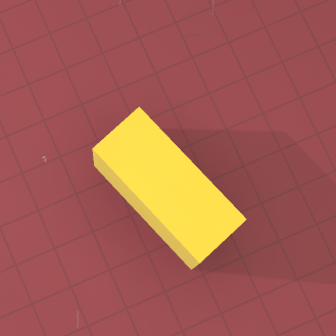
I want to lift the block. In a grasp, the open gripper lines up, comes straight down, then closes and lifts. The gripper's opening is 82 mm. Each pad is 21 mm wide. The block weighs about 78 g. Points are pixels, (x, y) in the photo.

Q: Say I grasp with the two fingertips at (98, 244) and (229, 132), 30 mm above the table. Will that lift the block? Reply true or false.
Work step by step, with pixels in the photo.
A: Way in: clear.
The fingers overlap it by 12 mm from their tips.
Width at the pads: 29 mm
Once gripped, the pads press on it head-on.
Weight: about 78 g
Center of mass: (166, 191), 1 mm horizontally from the middle of where it's gripped
The pads can hold that.
Answer: true
